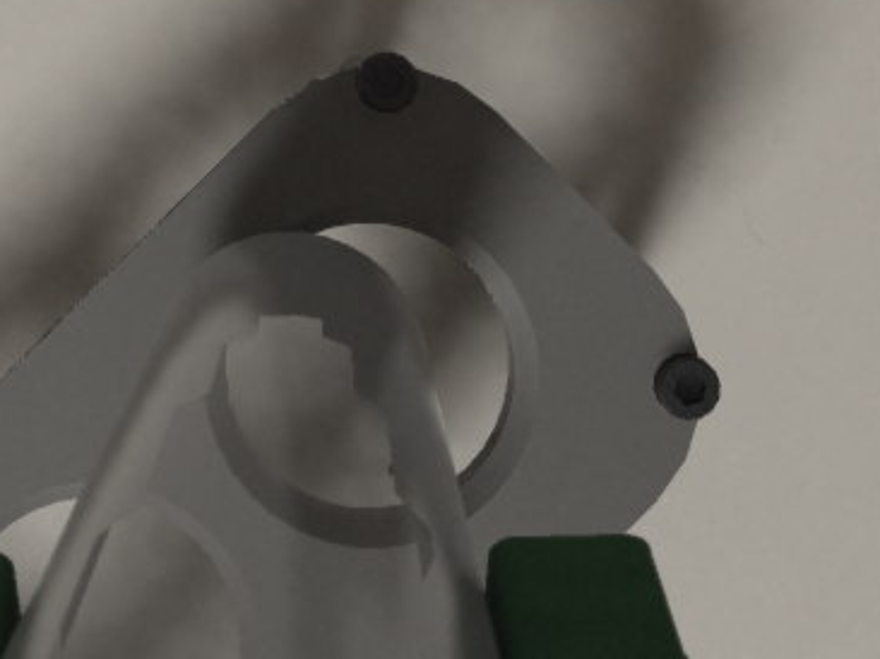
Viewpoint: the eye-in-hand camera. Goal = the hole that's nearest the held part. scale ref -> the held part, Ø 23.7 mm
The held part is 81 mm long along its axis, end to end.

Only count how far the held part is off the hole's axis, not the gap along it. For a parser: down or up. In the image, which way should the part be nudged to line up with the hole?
down

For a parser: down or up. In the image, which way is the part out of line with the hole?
up

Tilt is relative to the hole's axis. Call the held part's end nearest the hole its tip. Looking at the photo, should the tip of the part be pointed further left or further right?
It should be pointed further left.

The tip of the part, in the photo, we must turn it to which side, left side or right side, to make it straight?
left

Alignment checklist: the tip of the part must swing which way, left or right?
left

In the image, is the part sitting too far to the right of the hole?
No

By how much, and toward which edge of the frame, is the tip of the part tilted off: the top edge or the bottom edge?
4.1° toward the top edge

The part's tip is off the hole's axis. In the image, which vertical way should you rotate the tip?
Down
